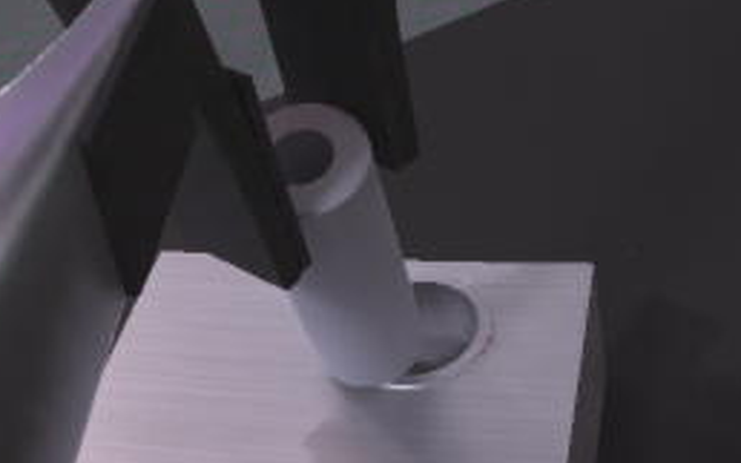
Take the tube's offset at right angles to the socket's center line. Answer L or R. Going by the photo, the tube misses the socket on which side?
L
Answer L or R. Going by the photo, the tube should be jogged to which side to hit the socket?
R
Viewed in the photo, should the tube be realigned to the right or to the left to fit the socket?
Right
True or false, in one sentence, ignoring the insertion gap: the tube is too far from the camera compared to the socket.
False, it is not too far from the camera.
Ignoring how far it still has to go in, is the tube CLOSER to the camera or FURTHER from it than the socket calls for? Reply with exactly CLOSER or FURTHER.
CLOSER
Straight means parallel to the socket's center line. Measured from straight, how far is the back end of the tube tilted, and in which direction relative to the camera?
16°, toward the camera
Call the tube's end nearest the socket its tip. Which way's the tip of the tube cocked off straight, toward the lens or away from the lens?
Away
